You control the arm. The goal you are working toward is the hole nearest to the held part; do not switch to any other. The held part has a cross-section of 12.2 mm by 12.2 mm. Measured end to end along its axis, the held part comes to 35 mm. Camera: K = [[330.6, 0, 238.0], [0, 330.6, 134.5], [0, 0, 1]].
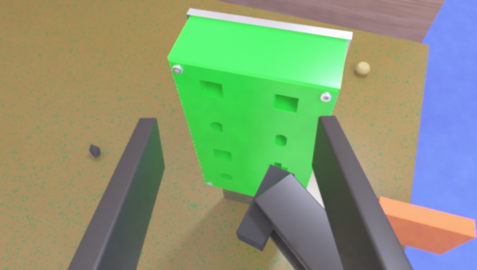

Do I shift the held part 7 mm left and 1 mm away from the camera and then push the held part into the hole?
No. Swing the held part's tail end 11.3° right and 3.1° towards the camera, pivoting on its tip. Then make that move, and slide it straight in.
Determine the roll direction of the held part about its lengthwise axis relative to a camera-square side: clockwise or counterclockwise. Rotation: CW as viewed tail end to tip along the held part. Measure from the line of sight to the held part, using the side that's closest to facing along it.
Counterclockwise
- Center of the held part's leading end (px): (282, 174)
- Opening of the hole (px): (285, 103)
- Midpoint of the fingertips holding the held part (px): (270, 194)
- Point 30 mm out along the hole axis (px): (273, 150)
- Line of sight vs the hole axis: 52.1°
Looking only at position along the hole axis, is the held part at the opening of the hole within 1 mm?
No
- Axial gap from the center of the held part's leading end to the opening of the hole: 42 mm
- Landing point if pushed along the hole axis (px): (298, 105)
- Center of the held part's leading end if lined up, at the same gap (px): (267, 171)
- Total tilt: 11.7°
